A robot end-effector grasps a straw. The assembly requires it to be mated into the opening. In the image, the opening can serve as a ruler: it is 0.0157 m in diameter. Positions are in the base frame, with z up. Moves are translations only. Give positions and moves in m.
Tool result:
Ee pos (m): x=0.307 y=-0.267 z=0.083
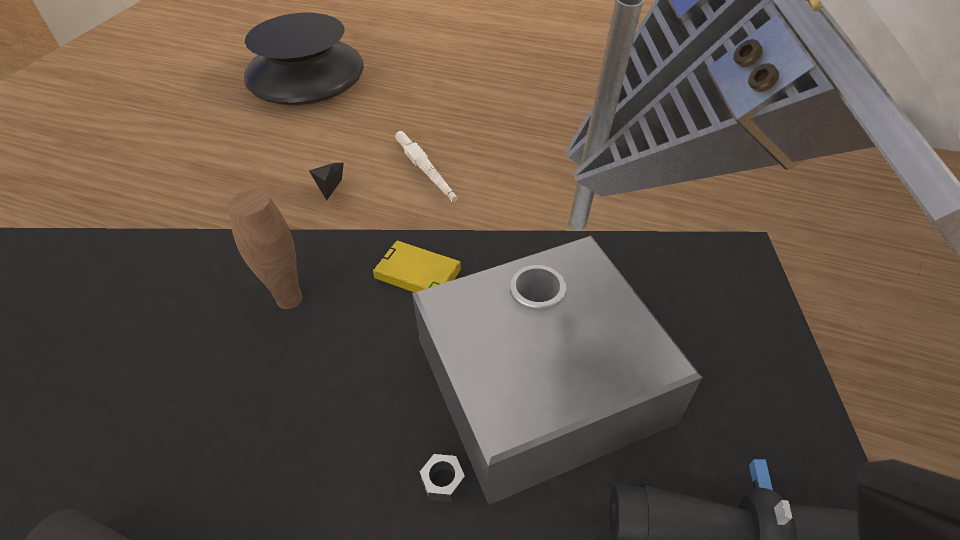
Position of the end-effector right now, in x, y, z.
x=0.307 y=-0.267 z=0.083
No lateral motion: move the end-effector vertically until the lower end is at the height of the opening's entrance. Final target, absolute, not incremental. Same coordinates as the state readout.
x=0.307 y=-0.267 z=0.058
